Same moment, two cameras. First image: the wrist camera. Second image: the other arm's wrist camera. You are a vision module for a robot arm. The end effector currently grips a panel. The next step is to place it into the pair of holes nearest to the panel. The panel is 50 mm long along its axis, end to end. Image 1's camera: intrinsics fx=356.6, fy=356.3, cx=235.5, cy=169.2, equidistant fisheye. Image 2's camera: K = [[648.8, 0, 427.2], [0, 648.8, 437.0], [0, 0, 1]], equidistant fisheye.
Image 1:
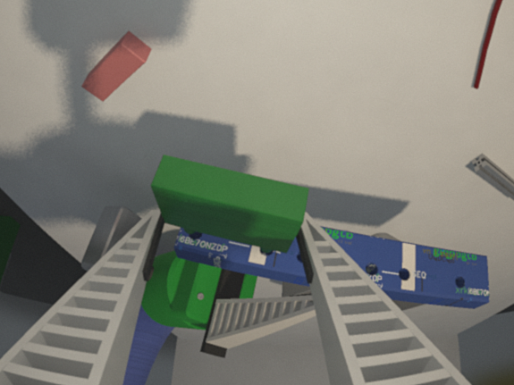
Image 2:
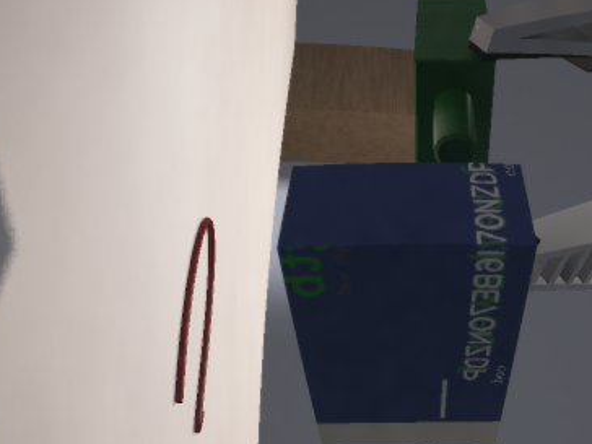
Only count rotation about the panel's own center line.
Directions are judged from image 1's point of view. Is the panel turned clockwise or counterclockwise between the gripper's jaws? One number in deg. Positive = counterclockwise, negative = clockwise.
-14
